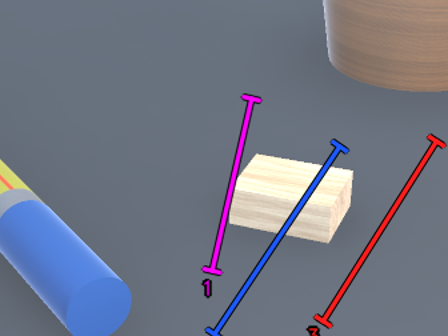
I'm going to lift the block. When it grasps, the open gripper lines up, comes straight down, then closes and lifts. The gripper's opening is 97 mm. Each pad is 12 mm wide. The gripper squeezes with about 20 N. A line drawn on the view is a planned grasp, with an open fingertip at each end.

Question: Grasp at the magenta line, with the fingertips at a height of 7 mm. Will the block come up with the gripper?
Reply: No.
